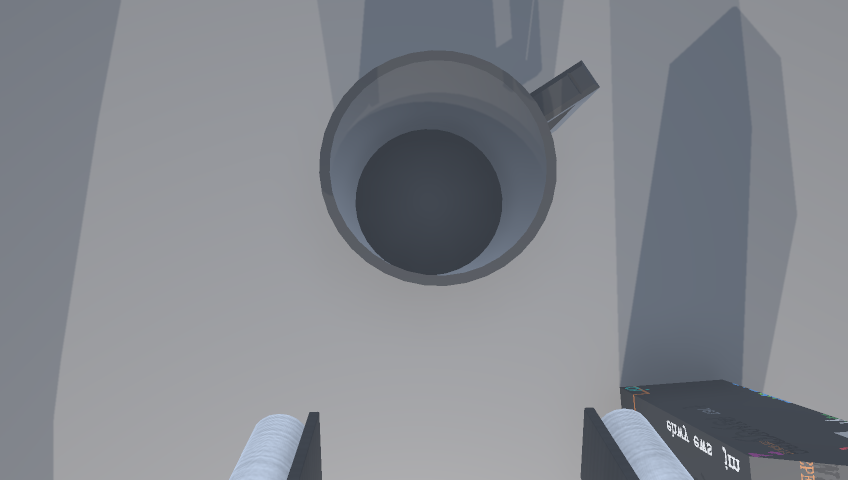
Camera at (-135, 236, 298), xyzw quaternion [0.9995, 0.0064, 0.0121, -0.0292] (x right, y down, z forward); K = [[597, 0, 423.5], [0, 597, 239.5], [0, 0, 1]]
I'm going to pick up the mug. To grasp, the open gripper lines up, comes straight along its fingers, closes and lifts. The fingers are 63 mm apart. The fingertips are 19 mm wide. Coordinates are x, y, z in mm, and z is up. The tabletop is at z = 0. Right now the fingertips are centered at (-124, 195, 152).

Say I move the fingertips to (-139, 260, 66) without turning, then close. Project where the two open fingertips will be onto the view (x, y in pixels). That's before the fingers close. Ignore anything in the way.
(318, 211) and (479, 210)

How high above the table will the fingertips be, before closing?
66 mm

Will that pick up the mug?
No

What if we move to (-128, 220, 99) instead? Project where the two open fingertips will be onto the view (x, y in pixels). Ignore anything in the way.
(333, 324) and (523, 322)
